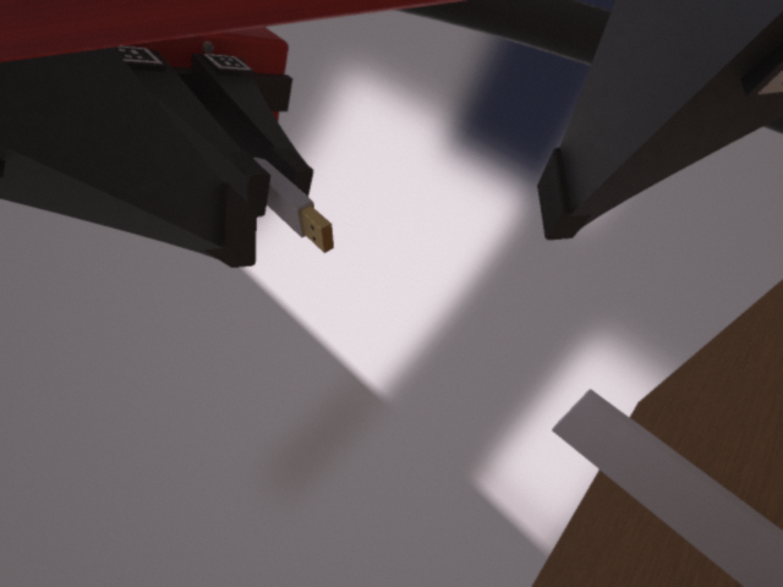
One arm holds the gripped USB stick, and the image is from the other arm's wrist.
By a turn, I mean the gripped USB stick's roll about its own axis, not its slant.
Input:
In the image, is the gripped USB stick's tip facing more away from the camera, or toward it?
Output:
toward
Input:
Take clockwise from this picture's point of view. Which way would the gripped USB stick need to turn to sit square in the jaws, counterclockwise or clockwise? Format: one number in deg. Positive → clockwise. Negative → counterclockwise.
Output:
+19
